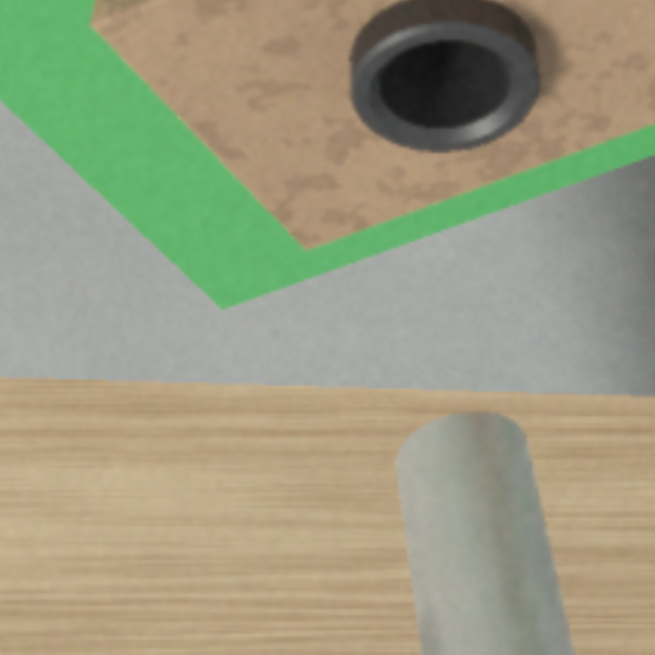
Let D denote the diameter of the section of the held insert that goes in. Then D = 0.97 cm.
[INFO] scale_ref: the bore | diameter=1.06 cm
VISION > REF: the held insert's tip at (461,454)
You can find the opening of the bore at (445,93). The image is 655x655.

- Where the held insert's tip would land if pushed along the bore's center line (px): (446,198)
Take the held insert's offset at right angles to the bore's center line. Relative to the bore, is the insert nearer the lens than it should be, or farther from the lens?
Farther
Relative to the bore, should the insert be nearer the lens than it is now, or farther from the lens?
Nearer
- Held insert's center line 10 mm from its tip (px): (486,589)
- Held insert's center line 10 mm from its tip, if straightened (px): (470,597)
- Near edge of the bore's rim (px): (442,47)
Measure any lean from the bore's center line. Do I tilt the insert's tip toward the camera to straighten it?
Yes.
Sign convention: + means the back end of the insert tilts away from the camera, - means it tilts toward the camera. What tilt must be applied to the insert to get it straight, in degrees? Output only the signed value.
+4
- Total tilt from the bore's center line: 8°
